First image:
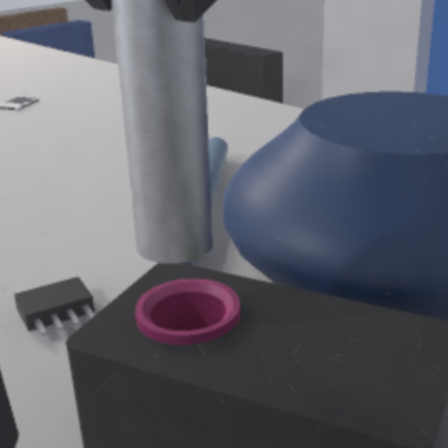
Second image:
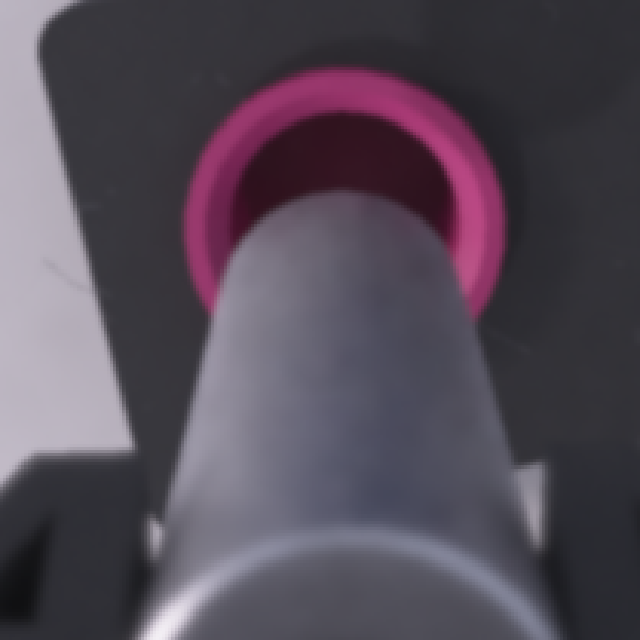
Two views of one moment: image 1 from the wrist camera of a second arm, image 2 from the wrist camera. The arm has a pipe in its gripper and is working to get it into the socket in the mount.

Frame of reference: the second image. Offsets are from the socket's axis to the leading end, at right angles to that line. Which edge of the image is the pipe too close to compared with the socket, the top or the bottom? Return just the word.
bottom

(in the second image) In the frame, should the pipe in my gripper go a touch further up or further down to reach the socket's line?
up
